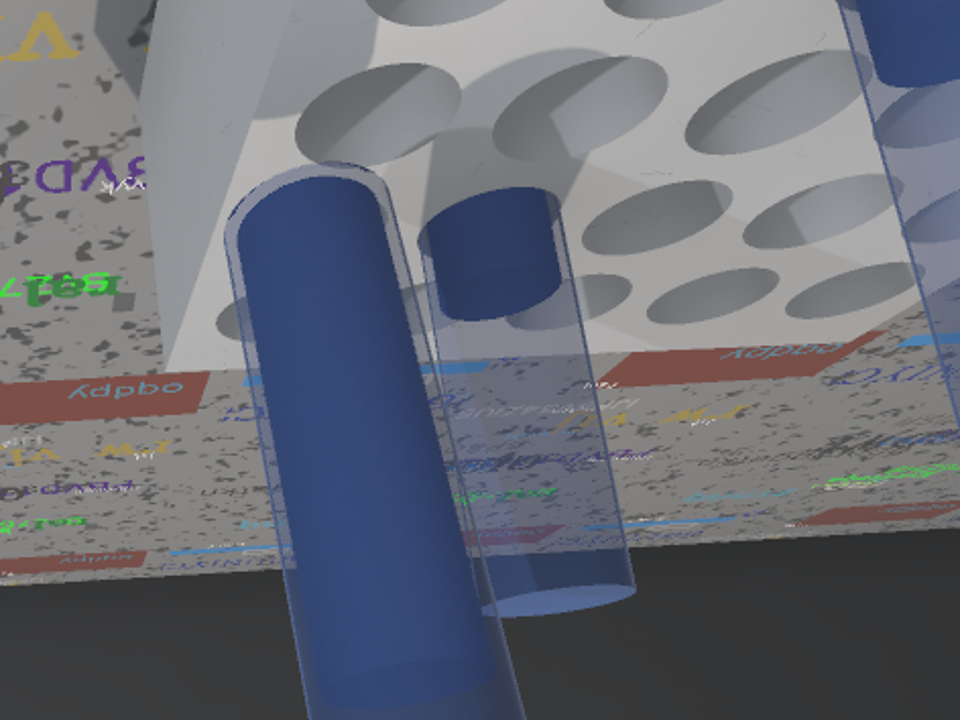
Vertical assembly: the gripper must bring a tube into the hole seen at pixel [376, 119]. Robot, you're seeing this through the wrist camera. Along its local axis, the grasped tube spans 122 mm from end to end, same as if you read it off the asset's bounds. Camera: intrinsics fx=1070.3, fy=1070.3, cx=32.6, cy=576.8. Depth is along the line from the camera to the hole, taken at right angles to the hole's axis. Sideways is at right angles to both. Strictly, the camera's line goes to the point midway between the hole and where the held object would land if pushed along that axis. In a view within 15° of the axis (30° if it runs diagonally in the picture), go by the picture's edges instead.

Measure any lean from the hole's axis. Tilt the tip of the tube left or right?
Right

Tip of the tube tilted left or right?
Left

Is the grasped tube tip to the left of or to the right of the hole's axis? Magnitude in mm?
Left, 11.4 mm

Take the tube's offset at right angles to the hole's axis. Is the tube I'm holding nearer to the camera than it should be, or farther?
It's nearer than it should be.

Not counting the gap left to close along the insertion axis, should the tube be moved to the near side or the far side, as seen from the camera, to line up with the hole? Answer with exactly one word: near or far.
far

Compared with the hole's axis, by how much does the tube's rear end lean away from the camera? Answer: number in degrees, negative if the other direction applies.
-8
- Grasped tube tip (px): (304, 217)
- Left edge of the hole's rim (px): (295, 141)
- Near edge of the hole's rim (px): (372, 68)
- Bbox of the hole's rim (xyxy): [295, 63, 461, 168]
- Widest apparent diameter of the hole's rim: 173 px
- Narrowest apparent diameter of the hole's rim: 93 px
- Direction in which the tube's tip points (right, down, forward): [-0.07, -0.92, 0.38]
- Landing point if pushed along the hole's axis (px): (290, 110)
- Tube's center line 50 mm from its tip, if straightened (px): (352, 566)
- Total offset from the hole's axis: 13.7 mm
